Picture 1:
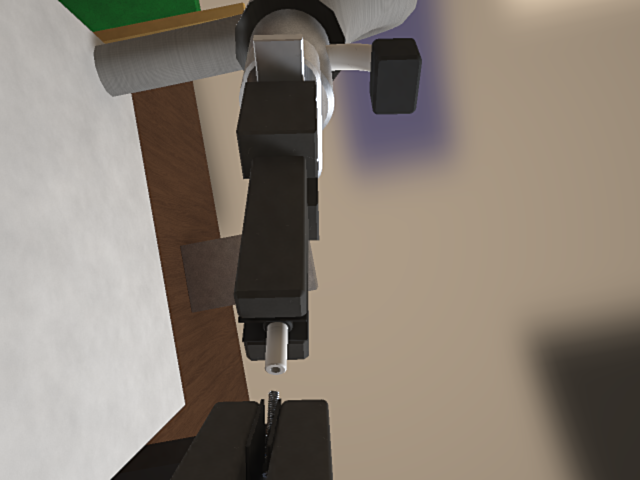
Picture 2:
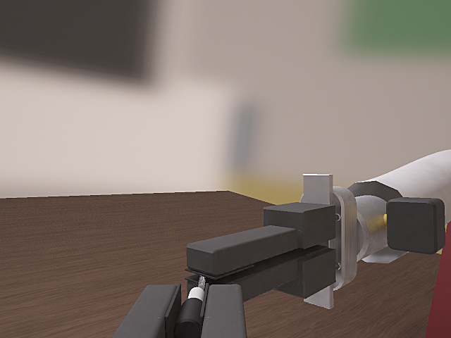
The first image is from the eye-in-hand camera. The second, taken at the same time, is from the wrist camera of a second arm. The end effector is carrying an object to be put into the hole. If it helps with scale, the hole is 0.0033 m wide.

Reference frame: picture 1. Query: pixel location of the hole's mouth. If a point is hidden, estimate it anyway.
[275, 369]
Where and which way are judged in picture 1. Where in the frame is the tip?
[273, 392]
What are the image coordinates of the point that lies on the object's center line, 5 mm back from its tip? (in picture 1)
[273, 409]
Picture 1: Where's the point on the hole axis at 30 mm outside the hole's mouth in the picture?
[270, 475]
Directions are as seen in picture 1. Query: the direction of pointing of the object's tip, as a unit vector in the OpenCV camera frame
[-0.02, -0.71, 0.70]
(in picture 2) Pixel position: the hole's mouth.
[197, 294]
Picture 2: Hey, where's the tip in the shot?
[201, 287]
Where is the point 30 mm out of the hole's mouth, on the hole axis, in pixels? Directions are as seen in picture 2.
[202, 272]
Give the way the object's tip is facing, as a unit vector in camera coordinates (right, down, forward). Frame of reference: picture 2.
[0.02, 0.01, -1.00]
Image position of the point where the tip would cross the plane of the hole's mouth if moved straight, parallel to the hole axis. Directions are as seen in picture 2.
[199, 294]
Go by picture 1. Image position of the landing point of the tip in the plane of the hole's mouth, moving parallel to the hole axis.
[275, 367]
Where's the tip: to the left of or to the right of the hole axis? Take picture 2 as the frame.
Right
